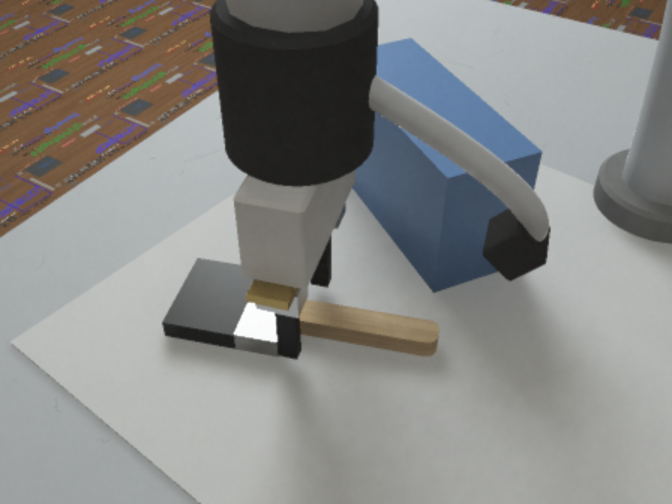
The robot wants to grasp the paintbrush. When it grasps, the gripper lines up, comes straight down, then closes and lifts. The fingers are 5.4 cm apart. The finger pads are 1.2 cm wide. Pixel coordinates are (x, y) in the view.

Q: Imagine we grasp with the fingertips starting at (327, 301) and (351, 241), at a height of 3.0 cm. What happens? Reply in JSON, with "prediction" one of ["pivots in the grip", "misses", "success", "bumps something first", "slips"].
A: {"prediction": "misses"}
